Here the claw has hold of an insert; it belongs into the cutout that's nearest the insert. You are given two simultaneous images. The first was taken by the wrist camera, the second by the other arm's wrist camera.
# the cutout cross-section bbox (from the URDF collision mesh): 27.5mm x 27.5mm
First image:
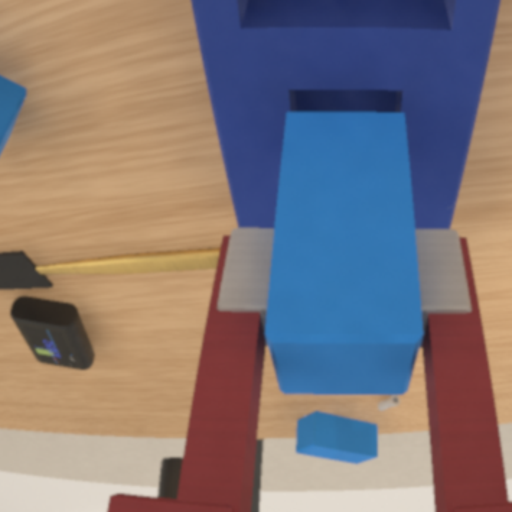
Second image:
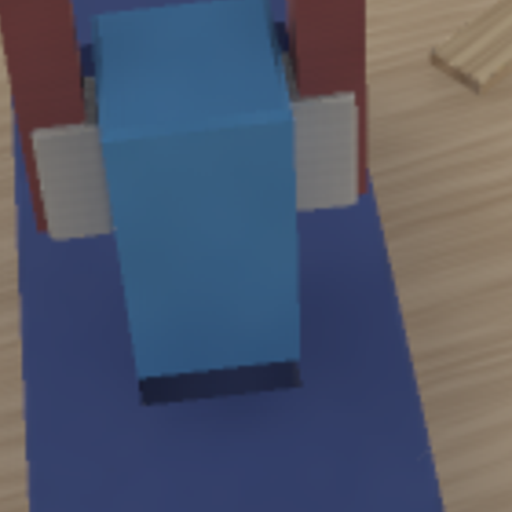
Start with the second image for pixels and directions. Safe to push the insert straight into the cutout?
Yes. It's lined up and straight, so push it straight in.

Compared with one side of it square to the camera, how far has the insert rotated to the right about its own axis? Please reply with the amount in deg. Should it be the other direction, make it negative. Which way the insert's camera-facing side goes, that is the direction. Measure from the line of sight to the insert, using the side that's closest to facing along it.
2
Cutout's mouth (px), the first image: [345, 130]
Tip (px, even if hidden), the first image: [345, 149]
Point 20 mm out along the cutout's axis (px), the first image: [345, 189]
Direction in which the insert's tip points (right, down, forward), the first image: [0.00, -0.80, 0.59]
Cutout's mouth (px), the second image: [213, 333]
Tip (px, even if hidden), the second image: [211, 309]
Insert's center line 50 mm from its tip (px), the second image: [191, 101]
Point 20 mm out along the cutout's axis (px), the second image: [206, 259]
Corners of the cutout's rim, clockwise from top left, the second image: [129, 282], [280, 264], [301, 387], [141, 406]
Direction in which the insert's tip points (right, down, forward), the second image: [0.09, 0.61, 0.79]
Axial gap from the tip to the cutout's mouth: 7 mm
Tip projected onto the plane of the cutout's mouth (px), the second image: [213, 333]
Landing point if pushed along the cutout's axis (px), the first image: [345, 131]

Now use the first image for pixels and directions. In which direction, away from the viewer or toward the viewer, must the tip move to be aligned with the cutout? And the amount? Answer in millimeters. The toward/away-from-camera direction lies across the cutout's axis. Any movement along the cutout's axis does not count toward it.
0 mm
